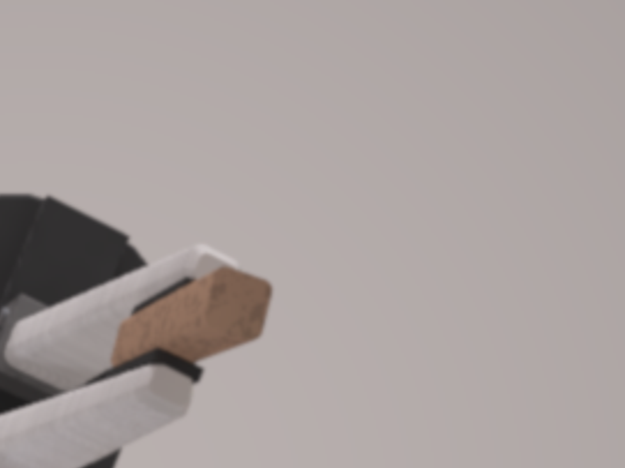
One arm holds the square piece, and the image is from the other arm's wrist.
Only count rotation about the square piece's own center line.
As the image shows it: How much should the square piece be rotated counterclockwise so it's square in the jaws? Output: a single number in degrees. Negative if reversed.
-7.6
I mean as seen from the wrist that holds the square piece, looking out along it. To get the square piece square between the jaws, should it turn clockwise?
No
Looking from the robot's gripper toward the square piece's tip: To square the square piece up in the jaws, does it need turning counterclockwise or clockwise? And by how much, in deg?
Counterclockwise, 7.6°
